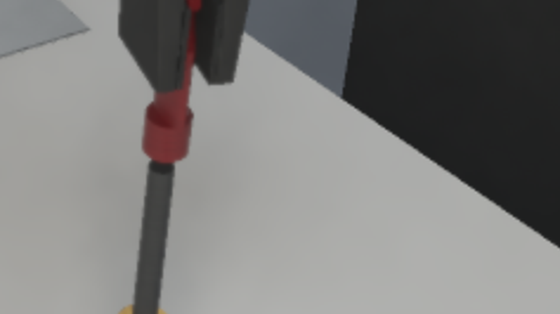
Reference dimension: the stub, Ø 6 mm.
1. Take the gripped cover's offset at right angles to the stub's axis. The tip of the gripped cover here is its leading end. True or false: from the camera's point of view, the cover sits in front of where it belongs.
False

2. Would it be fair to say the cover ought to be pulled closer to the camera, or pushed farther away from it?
pulled
